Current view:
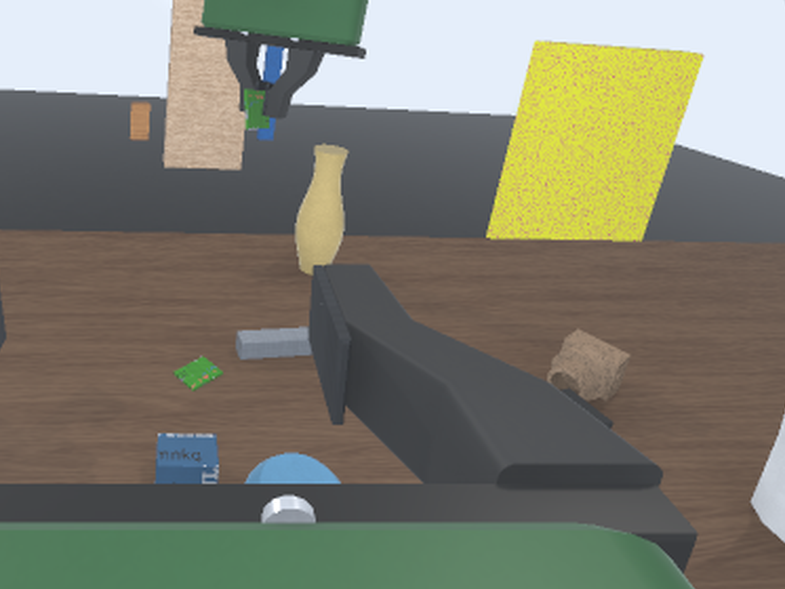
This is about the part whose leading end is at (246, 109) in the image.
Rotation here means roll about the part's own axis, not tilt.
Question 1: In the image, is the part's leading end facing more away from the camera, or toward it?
toward

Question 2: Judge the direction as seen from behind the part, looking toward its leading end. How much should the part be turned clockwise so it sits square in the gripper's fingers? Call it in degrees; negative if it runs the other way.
-13.8

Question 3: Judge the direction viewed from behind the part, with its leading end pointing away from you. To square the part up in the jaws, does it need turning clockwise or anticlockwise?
anticlockwise

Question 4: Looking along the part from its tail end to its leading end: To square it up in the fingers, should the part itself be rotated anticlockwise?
yes
